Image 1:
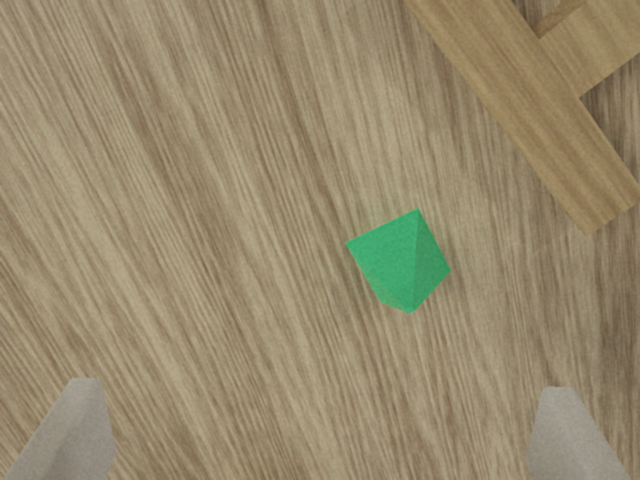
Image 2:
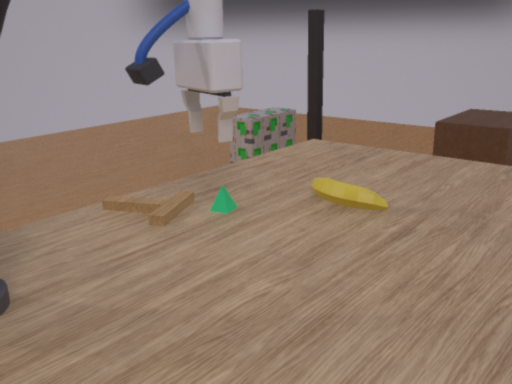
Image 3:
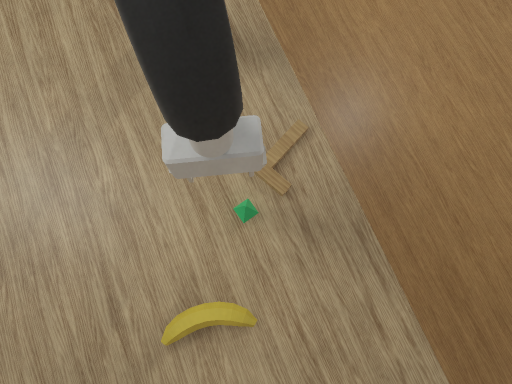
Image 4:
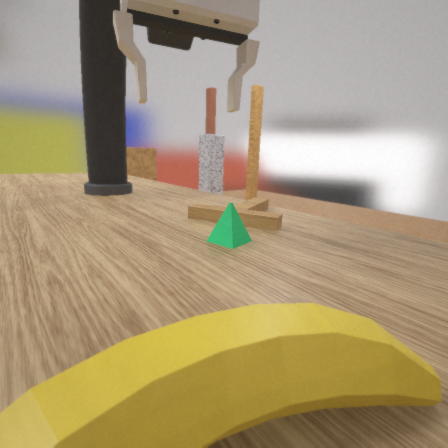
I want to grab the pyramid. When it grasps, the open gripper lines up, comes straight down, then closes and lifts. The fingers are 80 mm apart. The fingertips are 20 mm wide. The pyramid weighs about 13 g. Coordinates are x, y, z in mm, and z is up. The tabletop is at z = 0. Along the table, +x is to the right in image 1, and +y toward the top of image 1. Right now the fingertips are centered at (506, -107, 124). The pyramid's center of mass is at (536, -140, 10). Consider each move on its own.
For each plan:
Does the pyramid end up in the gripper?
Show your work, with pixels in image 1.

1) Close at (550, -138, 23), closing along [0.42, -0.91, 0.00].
Open fingertips: (403, 190) and (476, 360)
Their height above the table: 23 mm
Way in: clear.
The fingers overlap it by 10 mm from their tips.
Width at the pads: 14 mm
Once gripped, the pads press on it about 20° from head-on.
Weight: about 13 g
Center of mass: (401, 269), 5 mm horizontally from the middle of where it's gripped
The pads can hold that.
Answer: Yes

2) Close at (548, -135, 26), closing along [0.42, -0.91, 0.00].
Open fingertips: (400, 185) and (474, 359)
Their height above the table: 26 mm
Way in: clear.
The fingers overlap it by 7 mm from their tips.
Width at the pads: 11 mm
Once gripped, the pads press on it about 20° from head-on.
Weight: about 13 g
Center of mass: (401, 269), 5 mm horizontally from the middle of where it's gripped
The pads can hold that.
Answer: Yes
